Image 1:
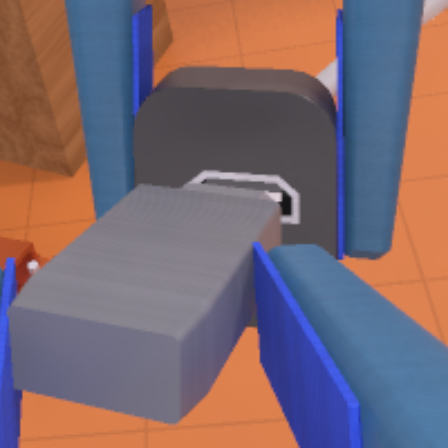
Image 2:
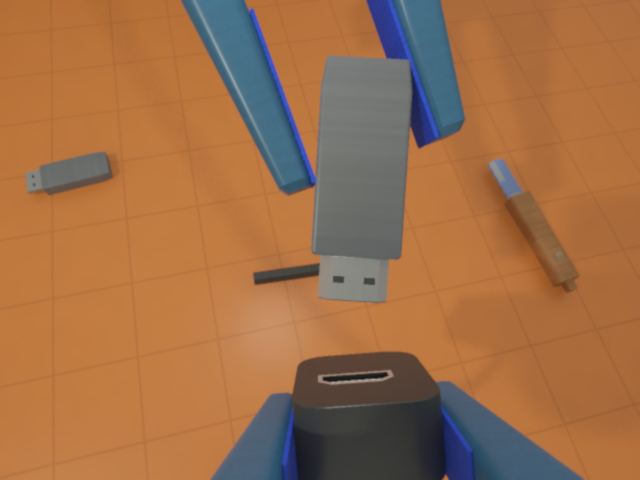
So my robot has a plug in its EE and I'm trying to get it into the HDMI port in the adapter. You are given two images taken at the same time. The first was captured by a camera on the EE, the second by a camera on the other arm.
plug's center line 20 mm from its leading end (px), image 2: (358, 202)
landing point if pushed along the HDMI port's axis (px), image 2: (358, 385)
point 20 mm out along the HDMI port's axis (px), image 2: (348, 285)
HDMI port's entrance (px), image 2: (355, 377)
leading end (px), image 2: (351, 299)
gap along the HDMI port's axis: 17.6 mm
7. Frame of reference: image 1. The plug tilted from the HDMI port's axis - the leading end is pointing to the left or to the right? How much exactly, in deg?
right, 8 deg
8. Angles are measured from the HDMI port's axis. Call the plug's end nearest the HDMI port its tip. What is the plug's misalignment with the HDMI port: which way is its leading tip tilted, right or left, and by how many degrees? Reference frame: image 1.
Right, 8 degrees
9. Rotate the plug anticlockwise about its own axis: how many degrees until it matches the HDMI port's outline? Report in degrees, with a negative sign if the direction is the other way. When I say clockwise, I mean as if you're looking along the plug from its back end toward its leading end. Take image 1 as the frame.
0
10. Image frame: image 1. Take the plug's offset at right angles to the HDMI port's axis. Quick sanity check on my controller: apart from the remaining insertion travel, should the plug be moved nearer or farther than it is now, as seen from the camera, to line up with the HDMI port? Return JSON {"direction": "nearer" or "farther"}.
{"direction": "farther"}
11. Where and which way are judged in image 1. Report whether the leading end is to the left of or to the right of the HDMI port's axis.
left
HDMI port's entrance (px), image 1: (241, 196)
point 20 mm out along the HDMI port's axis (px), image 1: (226, 246)
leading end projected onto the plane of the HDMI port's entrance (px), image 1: (239, 163)
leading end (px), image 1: (226, 203)
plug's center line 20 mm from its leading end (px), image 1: (181, 255)
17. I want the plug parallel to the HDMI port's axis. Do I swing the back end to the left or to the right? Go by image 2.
left
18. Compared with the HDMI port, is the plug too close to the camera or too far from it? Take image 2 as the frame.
Too close
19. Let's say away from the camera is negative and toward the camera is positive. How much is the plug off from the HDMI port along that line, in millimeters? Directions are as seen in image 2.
+4.7 mm
